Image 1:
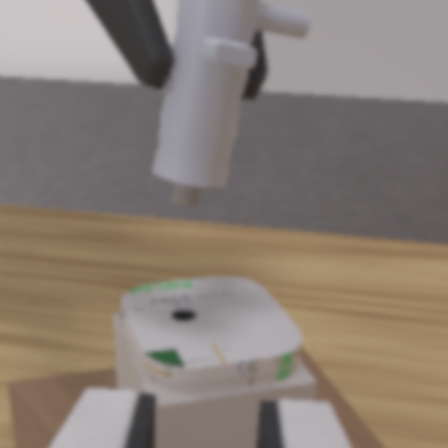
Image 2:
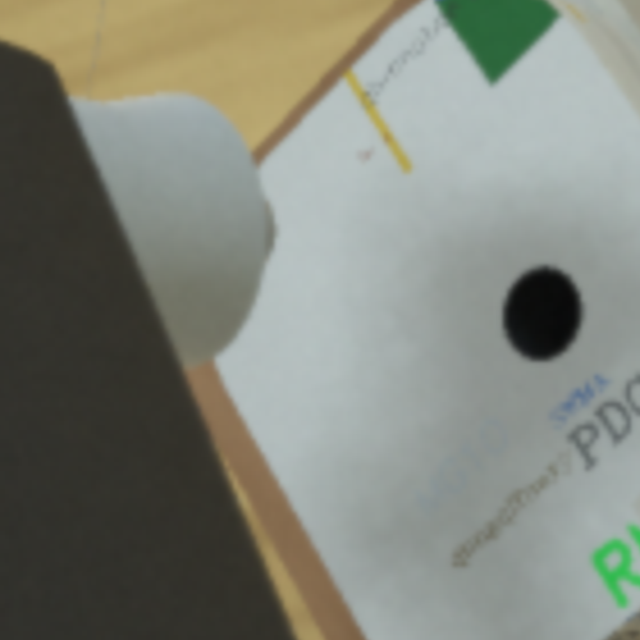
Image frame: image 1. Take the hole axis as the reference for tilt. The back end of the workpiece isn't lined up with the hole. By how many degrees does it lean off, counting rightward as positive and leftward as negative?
+10°
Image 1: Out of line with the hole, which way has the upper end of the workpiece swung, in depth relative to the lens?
Away from the lens
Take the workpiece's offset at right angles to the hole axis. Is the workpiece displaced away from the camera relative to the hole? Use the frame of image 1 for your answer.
No
